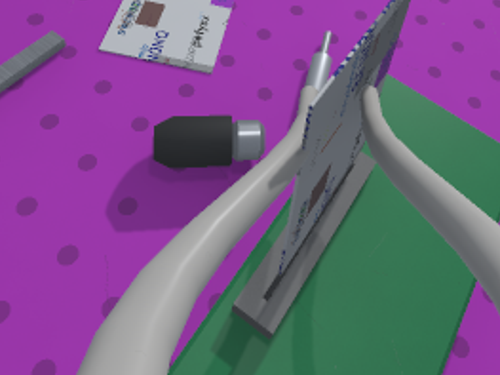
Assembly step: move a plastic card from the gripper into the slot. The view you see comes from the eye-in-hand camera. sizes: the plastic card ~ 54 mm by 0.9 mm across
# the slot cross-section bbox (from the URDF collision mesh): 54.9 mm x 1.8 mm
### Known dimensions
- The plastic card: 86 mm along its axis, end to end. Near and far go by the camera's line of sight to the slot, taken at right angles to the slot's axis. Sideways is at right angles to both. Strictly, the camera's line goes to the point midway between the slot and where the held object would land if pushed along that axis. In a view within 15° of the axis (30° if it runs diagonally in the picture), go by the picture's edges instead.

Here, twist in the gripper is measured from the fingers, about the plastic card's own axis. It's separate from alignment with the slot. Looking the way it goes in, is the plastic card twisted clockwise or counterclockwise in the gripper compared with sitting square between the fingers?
It's twisted clockwise in the gripper.
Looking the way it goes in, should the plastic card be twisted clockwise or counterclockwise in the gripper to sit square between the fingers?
It should be twisted counterclockwise in the gripper.
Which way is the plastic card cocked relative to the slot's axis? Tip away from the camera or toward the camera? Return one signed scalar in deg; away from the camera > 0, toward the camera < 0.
-1
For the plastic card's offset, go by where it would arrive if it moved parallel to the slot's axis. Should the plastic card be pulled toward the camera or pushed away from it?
pulled
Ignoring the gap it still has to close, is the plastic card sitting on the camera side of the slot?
No
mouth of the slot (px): (313, 224)
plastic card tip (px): (325, 203)
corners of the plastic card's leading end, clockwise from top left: (360, 146), (362, 147), (283, 271), (280, 270)
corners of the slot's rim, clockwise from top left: (349, 163), (353, 165), (268, 299), (263, 295)
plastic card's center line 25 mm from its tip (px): (335, 164)
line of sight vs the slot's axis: 24 degrees
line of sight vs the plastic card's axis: 27 degrees
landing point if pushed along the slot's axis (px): (320, 212)
